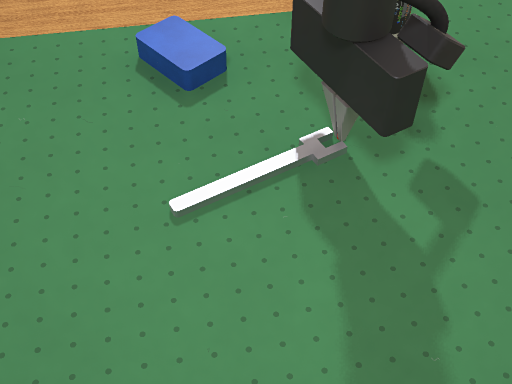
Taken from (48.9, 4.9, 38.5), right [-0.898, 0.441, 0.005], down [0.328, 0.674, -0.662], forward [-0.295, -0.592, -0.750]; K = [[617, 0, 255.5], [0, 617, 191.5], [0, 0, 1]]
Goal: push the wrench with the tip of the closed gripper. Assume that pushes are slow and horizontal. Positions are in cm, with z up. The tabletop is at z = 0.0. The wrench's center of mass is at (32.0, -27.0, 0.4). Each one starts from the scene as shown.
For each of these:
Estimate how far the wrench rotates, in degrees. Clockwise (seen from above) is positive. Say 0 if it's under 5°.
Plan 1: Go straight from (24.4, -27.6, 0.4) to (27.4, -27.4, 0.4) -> 0
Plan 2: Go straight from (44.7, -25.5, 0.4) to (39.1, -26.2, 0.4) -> 0
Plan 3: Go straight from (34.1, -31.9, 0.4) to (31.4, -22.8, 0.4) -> -39
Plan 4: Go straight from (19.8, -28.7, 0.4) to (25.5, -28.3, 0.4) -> 0
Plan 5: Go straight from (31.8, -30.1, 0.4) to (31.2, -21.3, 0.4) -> 33
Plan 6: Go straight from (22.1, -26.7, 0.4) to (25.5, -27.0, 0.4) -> 0
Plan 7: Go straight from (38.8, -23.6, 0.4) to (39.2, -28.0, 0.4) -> 14
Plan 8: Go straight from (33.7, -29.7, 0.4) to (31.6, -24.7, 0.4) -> -24
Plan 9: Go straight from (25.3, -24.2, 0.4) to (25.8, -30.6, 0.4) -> -27
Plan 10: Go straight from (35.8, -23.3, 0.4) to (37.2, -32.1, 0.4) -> 38
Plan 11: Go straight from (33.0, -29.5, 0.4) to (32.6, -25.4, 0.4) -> -20
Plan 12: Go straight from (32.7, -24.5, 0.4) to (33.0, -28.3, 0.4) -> 19
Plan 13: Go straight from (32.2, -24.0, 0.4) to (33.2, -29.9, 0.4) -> 26
